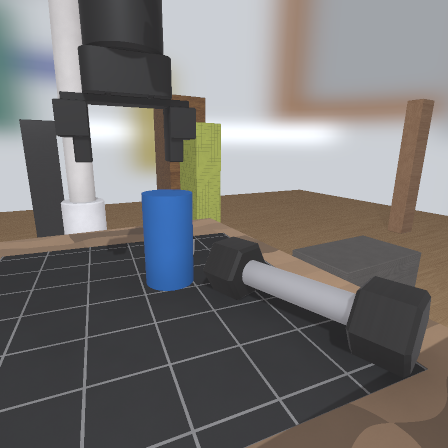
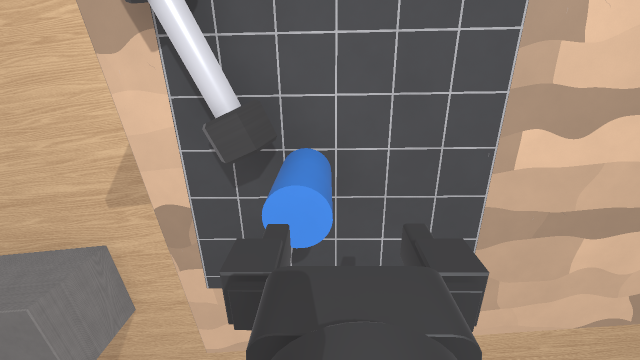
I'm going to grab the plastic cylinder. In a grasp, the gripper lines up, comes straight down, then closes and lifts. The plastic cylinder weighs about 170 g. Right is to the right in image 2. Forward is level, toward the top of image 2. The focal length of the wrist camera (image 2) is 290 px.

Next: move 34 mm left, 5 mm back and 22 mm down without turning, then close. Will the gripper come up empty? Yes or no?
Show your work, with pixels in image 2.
Open fingertips: (244, 227) and (341, 226)
Their height above the table: 103 mm
Way in: clear.
Between the pads: nothing. They close 8 mm short of it.
Answer: Yes

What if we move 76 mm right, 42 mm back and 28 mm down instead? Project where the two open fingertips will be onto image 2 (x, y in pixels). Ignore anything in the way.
(399, 268) and (490, 268)

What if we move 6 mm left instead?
(280, 240) and (390, 239)

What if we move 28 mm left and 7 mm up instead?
(241, 245) and (355, 245)

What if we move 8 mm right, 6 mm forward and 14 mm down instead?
(304, 219) and (408, 219)
